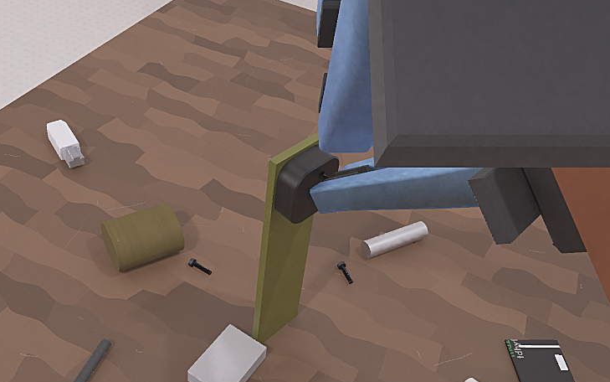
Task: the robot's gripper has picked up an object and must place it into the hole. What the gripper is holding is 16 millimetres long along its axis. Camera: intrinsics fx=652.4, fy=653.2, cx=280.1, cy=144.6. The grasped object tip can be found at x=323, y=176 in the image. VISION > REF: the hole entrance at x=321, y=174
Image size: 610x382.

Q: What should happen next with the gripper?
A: It's lined up and straight, so slide it straight in.
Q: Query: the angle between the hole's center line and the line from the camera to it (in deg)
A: 64
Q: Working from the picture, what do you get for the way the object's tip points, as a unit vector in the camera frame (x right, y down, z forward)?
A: [-0.70, -0.49, 0.52]
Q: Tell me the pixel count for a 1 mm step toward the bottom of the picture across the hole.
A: 2.1
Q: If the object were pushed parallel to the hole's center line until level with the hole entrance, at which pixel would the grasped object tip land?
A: x=321, y=175
